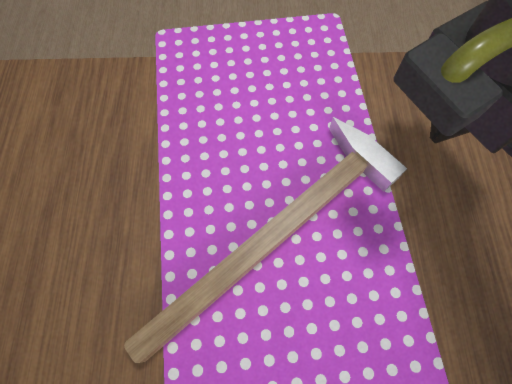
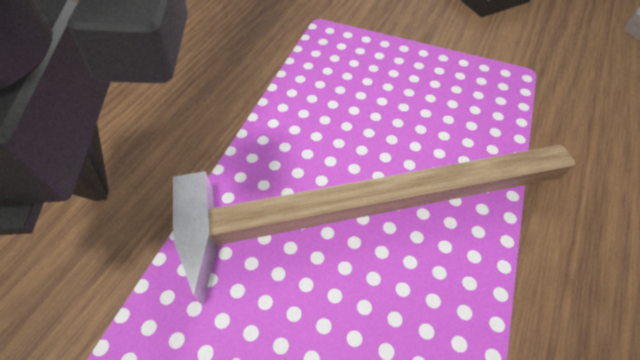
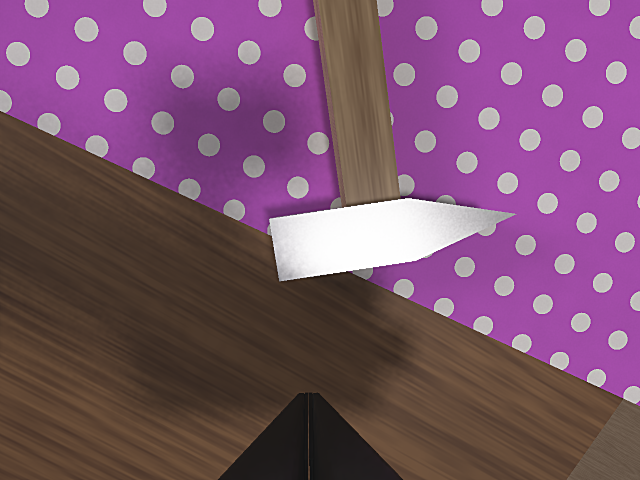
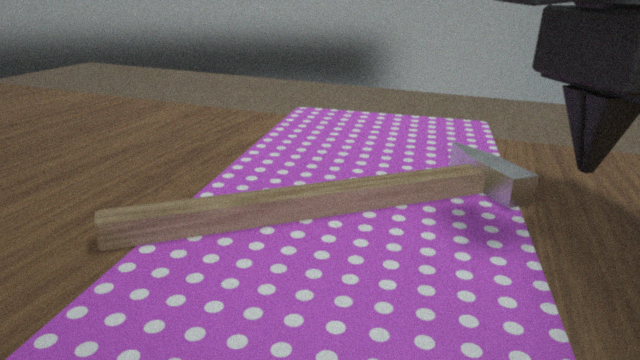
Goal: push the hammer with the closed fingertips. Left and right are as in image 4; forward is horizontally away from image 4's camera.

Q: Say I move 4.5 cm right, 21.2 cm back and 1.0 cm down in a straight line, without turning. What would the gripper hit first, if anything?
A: Nothing
